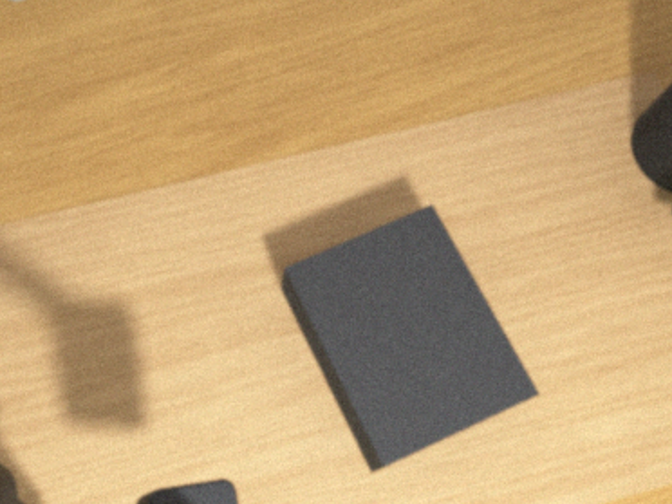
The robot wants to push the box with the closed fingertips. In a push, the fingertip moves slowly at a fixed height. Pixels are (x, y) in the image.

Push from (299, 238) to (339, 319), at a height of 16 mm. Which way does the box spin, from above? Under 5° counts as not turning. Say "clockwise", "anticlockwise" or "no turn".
anticlockwise
